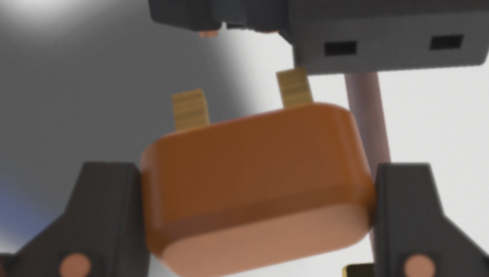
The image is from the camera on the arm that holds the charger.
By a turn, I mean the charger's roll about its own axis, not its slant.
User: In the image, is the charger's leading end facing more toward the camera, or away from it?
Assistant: away
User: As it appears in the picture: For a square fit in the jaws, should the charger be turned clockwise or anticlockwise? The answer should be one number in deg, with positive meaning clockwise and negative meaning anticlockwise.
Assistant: 4
